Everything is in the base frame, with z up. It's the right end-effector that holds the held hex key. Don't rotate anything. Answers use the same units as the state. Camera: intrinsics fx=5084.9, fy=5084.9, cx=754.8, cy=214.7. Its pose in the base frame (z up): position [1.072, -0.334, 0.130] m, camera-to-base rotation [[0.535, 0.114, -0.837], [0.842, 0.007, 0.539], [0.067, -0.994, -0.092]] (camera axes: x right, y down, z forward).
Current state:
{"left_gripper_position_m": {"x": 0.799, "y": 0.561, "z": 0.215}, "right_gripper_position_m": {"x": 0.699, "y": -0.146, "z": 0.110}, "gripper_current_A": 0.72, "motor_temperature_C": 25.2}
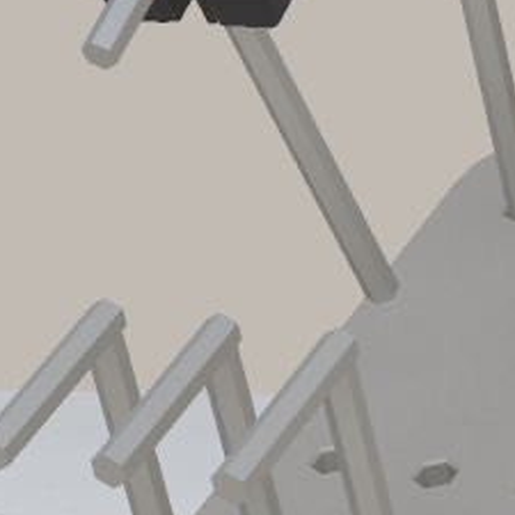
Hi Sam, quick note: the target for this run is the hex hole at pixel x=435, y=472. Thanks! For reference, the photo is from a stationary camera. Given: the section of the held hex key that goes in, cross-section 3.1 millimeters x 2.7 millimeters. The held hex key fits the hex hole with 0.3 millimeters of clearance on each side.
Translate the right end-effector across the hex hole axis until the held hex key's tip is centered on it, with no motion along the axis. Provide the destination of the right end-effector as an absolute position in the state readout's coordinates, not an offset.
{"x": 0.709, "y": -0.149, "z": 0.105}
